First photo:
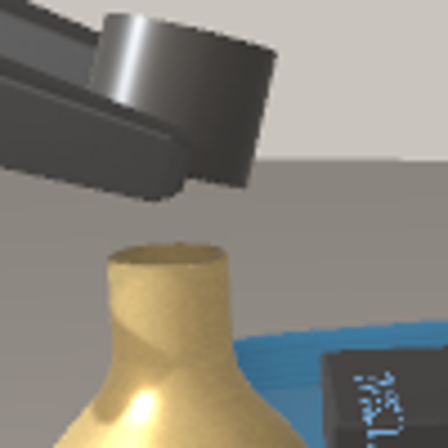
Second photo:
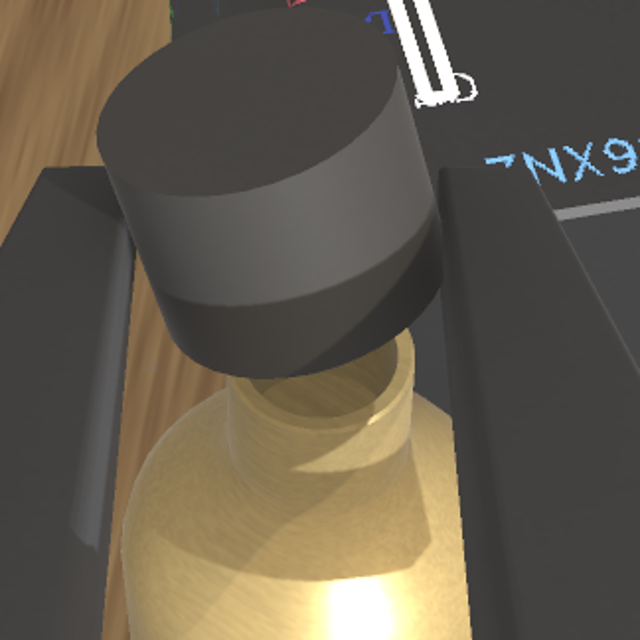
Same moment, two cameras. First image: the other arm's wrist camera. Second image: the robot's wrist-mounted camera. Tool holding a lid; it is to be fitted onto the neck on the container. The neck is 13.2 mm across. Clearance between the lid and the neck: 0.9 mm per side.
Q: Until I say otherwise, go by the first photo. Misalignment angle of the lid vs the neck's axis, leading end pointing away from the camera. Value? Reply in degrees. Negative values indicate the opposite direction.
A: -11.8
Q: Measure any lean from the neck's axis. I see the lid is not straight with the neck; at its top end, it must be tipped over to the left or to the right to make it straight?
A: It must be tipped to the left.
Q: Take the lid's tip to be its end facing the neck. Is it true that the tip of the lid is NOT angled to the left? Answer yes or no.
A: no
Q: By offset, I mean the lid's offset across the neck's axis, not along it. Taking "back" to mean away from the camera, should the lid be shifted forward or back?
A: forward
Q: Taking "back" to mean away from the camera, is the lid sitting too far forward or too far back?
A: too far back
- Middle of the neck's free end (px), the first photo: (168, 254)
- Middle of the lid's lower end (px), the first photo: (160, 169)
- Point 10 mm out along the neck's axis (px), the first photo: (163, 163)
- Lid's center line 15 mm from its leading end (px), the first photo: (191, 35)
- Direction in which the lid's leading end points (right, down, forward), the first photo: [-0.23, 0.96, -0.14]
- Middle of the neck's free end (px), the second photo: (320, 353)
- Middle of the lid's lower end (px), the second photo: (305, 280)
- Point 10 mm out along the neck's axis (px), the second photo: (322, 265)
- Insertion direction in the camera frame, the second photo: [0.00, 0.62, 0.79]
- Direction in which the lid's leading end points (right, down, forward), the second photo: [0.25, 0.76, 0.60]
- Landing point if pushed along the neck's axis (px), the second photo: (305, 360)
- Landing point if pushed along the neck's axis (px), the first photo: (164, 252)
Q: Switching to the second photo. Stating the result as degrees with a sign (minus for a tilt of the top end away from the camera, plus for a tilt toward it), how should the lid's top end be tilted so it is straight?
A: +13.2°
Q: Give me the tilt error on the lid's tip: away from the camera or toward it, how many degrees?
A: Toward the camera, 13.2°
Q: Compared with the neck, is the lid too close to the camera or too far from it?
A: Too close
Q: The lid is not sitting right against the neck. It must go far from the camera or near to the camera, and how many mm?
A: Far from the camera, by 1 mm.
